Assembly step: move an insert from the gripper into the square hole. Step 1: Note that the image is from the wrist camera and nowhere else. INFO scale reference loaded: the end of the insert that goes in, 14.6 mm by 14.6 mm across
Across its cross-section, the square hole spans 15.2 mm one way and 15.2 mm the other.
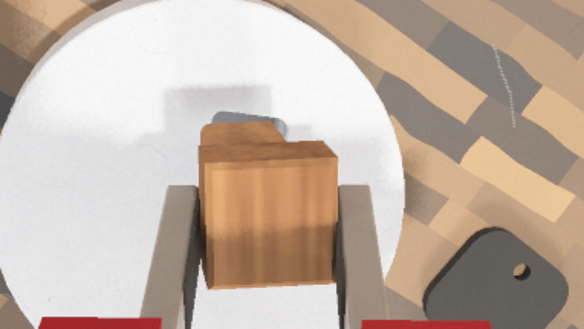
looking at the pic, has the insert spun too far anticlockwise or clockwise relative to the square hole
anticlockwise
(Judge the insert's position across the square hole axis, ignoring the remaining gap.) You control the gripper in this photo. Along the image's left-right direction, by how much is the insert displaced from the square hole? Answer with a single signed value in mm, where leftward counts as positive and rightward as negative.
+2.3 mm
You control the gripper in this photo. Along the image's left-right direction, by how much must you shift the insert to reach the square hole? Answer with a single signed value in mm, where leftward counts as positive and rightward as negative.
-2.3 mm
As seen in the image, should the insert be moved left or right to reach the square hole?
Right
